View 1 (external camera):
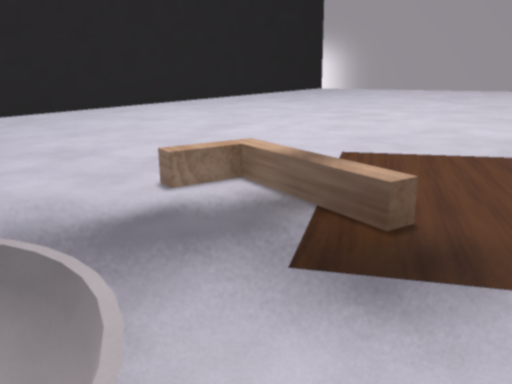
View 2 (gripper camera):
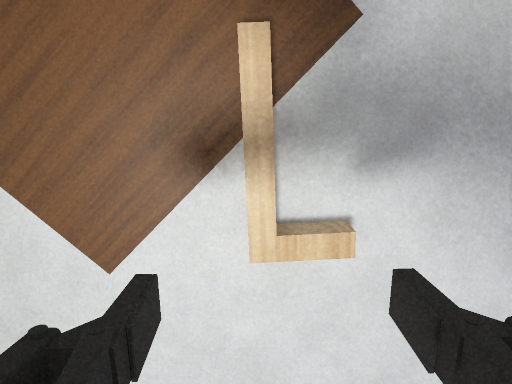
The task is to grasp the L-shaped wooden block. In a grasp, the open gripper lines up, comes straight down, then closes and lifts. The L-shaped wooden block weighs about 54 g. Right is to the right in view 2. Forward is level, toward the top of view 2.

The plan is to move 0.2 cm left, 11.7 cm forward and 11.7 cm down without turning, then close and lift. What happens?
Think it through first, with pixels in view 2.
Open fingertips: [188, 17] and [329, 17]
Their height above the table: 1.1 cm
Way in: clear.
The fingers overlap it by 1.2 cm from their tips.
Width at the pads: 1.8 cm
Once gripped, the pads press on it head-on.
Weight: about 54 g
Center of mass: [273, 174], 9.2 cm horizontally from the middle of where it's gripped
The pads can hold that.
Answer: It's held firmly, and lifts cleanly.
